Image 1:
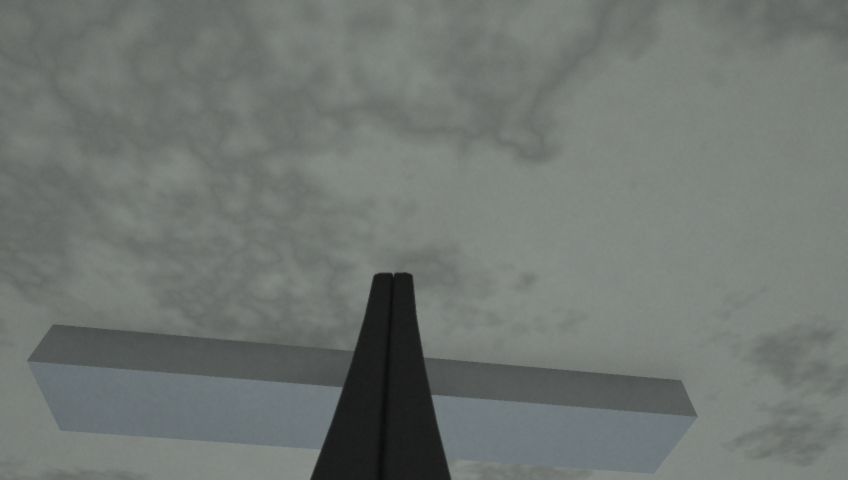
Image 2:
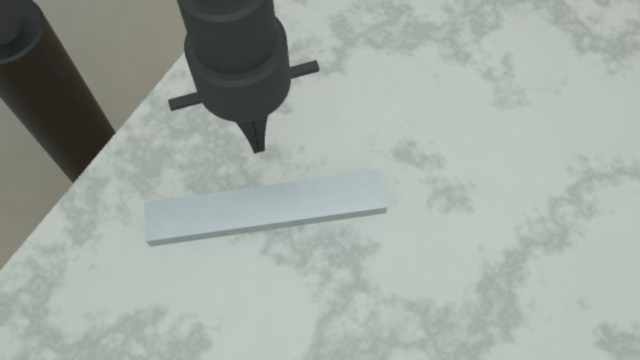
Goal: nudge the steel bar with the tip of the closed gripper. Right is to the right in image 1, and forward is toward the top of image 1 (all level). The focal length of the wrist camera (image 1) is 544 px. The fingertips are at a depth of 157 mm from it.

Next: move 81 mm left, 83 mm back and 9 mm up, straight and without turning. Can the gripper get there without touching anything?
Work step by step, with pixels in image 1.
Path of the gripper's tip: [394, 283] to [181, 465]
Height above the table: 9 mm to 18 mm
After 46 mm, a finger hits the steel bar at [282, 383].
Answer: No
